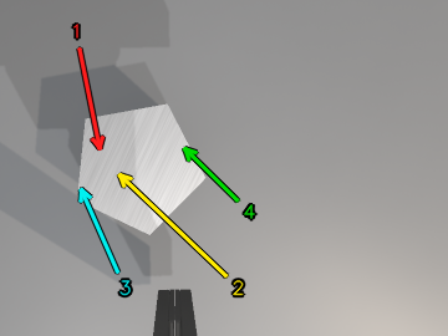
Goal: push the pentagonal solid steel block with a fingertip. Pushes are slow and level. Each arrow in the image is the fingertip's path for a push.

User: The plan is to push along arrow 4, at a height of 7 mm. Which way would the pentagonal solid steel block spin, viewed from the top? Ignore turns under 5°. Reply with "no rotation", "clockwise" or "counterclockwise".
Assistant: counterclockwise
